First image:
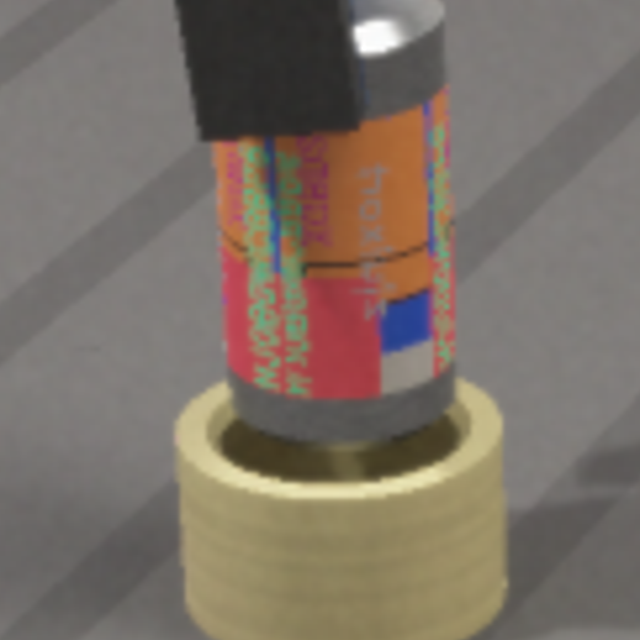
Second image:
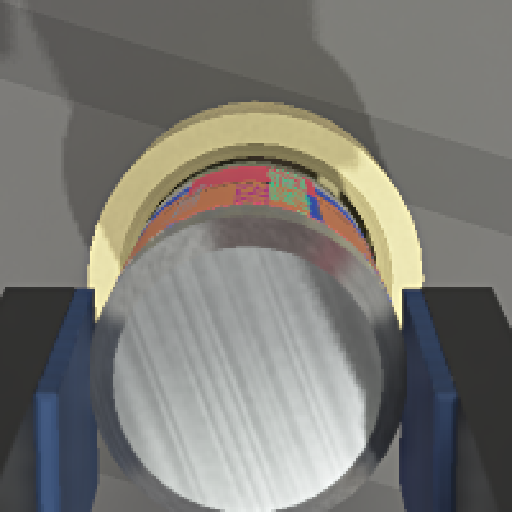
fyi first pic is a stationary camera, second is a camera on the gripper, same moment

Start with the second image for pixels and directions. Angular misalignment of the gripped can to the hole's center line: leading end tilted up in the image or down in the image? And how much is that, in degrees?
0 deg
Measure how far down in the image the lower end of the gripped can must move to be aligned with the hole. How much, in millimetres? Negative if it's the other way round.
0.6
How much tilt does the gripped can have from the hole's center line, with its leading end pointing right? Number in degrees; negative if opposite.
0
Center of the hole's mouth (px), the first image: [339, 426]
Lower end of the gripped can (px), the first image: [344, 410]
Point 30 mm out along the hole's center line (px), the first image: [326, 161]
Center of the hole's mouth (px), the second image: [255, 280]
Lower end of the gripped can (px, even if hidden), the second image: [252, 277]
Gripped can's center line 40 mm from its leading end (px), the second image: [248, 362]
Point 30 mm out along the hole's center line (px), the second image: [254, 338]
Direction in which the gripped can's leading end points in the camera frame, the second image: [0.00, -0.07, 1.00]
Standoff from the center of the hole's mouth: 1.7 mm
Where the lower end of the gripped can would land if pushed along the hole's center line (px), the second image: [252, 274]
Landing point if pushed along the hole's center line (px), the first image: [345, 425]
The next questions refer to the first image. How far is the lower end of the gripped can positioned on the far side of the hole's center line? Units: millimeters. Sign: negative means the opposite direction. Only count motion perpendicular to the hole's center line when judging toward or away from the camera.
0.2
